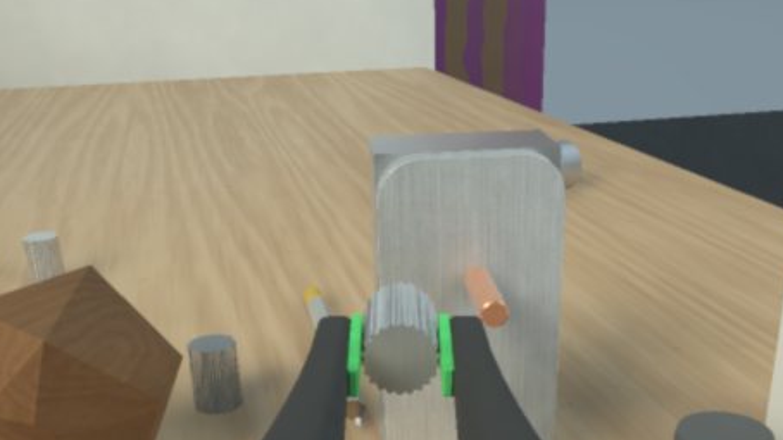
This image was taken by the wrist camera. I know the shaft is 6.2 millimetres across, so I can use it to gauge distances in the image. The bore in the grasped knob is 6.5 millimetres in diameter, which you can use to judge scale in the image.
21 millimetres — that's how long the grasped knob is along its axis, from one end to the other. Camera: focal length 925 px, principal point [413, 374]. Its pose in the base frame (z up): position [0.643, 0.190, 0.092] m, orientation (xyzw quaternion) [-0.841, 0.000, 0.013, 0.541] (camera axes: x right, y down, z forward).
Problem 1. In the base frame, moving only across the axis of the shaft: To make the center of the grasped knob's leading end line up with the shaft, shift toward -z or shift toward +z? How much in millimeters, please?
-z, 4 mm
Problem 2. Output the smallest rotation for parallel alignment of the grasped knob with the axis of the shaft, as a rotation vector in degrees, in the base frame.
[-2, 0, 4]
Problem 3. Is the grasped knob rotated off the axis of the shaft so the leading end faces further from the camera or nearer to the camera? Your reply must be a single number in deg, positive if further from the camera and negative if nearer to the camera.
-1
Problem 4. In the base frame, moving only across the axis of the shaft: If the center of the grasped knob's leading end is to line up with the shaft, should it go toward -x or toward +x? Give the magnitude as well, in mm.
+x, 21 mm
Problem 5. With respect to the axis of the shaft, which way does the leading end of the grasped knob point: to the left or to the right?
Right
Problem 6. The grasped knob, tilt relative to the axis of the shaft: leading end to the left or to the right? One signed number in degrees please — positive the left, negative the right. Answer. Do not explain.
-5
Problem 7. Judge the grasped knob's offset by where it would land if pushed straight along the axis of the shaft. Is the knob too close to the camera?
Yes.
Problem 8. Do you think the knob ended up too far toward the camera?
Yes
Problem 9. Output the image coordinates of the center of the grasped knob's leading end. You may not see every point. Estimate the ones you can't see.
[400, 315]
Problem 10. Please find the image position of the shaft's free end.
[495, 314]
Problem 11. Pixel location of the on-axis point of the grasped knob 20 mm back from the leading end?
[400, 358]
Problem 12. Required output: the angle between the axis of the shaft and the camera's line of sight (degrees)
23°
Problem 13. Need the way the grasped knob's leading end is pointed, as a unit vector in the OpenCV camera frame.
[-0.02, -0.45, 0.89]
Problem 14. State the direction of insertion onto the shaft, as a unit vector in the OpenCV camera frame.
[-0.10, -0.41, 0.91]
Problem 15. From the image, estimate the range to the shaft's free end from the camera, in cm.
19.9 cm
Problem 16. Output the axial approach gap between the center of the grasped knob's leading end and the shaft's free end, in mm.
7 mm
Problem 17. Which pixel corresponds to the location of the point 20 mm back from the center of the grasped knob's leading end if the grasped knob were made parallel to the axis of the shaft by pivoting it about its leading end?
[409, 353]
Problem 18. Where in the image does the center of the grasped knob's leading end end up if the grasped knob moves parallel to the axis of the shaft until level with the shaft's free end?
[397, 303]
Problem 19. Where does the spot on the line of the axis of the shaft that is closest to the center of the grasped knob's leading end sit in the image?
[501, 327]
